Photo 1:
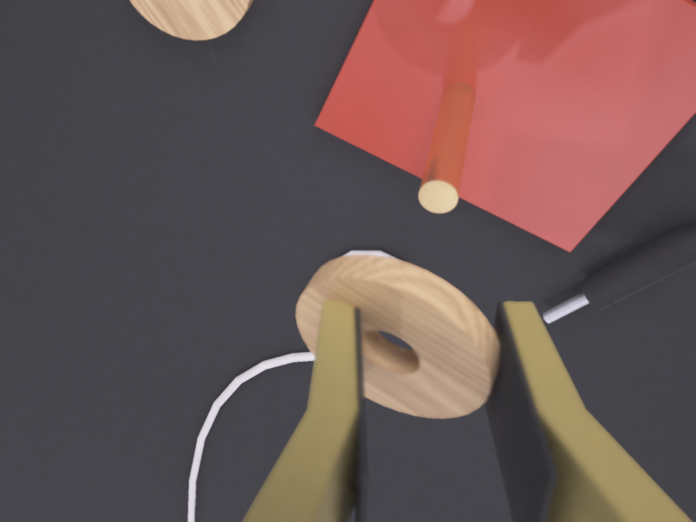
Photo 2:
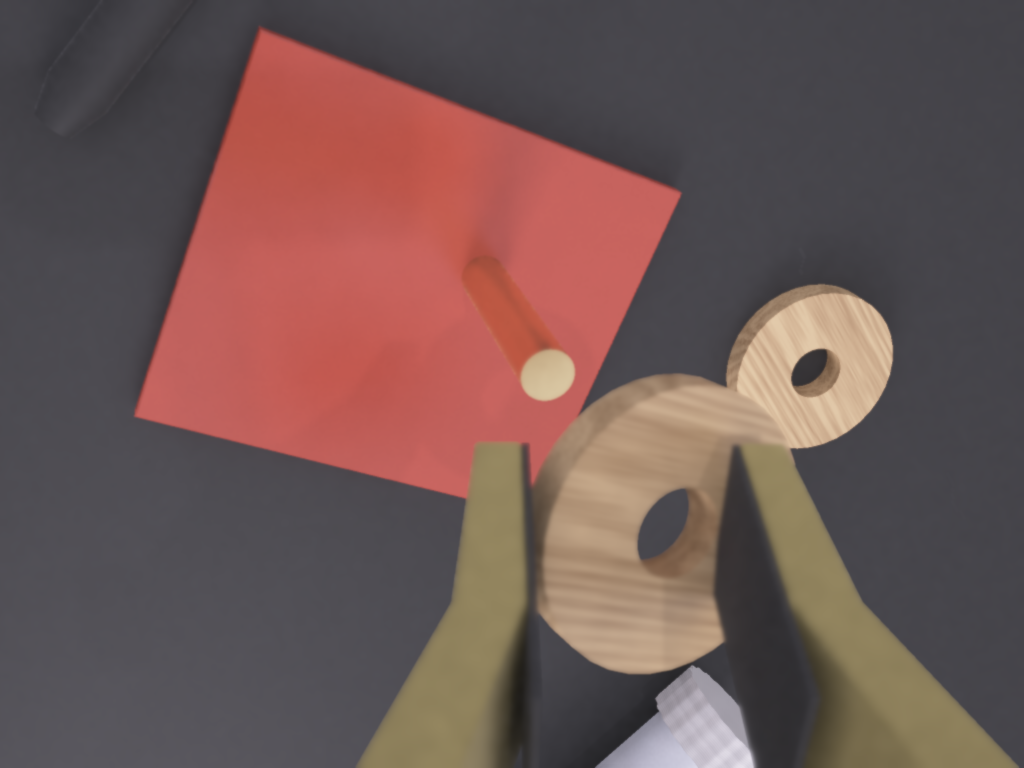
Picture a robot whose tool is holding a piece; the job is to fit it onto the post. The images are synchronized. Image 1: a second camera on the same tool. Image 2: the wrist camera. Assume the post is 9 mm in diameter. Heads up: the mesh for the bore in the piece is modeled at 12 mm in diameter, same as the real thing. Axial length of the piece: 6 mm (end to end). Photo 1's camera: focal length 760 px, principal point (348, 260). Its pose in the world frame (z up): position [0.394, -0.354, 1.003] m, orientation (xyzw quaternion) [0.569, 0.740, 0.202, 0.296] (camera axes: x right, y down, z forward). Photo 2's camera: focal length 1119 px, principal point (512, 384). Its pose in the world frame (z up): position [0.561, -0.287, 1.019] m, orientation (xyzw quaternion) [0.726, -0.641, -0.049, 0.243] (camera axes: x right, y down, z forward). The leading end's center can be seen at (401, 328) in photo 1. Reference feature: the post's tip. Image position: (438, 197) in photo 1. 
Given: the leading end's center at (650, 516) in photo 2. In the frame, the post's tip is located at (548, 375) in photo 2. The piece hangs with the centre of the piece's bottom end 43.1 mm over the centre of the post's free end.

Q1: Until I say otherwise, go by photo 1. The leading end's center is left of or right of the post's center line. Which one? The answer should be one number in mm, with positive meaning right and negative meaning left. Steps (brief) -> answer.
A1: Leading end at (401, 328), post at (438, 197)
Gap along the axis ≈ 43.1 mm
Pushed straight on, it lands at (431, 194)
Its miss has a component of 7.2 px left
Scale that way ≈ 4.45 px/mm
Offset = 7.2 / 4.45 = 1.6 mm
Answer: -1.6
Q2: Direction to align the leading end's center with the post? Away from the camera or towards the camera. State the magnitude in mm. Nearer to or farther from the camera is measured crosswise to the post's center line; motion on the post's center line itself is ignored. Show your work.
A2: Photo 1: leading end at (401, 328), post at (438, 197)
Photo 2: leading end at (650, 516), post at (548, 375)
Let g be the gap along the axis, d the offset away from photo 1's camera, and s the offset to the right in photo 1
s ≈ -1.6 mm
In photo 1 it looks 24.8 mm out along the axis: 0.58 g + 0.81 d + 0.01 s = 24.8
In photo 2 it looks 22.2 mm out along the axis: 0.49 g - 0.71 d - 0.51 s = 22.2
Solving: g = 43.2 mm, d = -0.3 mm
Answer: 0.3 mm away
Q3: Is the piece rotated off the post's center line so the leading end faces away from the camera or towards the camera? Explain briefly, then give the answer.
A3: Leading end at (401, 328)
10 mm back along its center line: (380, 370)
If it were straight, that would be at (392, 368)
The difference has a component of 6.0 px away from the camera
At about 3.78 px/mm, that's 6.0 / 3.78 = 1.6 mm
Its back end leans asin(1.6 / 10) = 9° that way, so its leading end points towards the camera
Answer: towards
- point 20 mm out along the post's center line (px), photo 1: (426, 252)
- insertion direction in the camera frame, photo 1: [0.21, -0.64, 0.74]
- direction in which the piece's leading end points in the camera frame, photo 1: [0.42, -0.69, 0.59]
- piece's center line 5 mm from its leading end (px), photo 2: (673, 530)
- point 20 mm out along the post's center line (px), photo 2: (585, 431)
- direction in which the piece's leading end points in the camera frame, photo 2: [-0.45, -0.25, 0.85]
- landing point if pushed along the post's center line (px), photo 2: (557, 377)
